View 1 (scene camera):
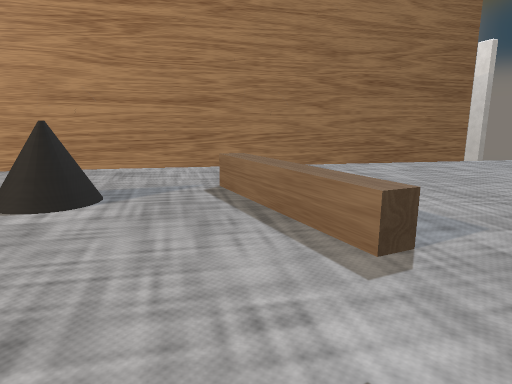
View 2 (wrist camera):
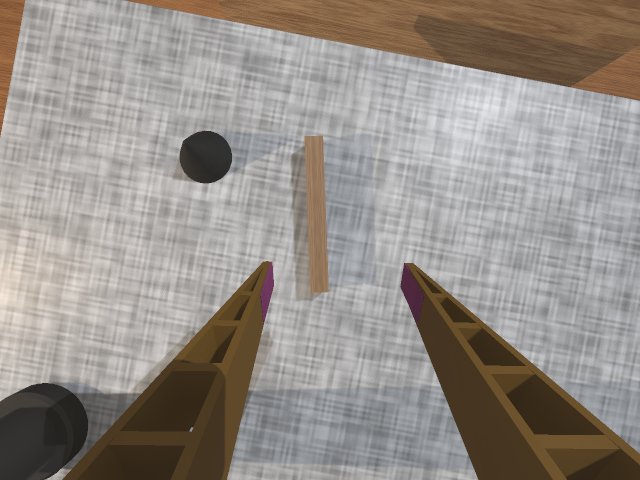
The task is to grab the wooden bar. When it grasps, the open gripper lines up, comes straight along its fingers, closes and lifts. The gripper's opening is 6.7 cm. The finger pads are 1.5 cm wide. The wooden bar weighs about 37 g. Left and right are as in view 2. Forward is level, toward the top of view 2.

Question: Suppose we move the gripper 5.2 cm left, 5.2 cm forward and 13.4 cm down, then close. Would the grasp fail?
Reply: Yes

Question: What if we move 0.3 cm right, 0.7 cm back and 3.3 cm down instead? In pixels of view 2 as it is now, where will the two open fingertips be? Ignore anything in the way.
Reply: [287, 277] and [391, 278]

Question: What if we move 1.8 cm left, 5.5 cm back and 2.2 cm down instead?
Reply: [249, 360] and [360, 361]

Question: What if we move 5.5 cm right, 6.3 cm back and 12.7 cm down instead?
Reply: [350, 320] and [417, 320]

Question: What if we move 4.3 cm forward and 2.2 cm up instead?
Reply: [264, 181] and [417, 183]

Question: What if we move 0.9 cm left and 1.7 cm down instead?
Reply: [262, 269] and [377, 271]

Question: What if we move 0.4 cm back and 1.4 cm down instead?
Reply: [277, 277] and [394, 278]

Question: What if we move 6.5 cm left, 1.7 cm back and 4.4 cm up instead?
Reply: [68, 338] and [257, 340]

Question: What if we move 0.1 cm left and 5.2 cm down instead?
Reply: [284, 264] and [378, 265]
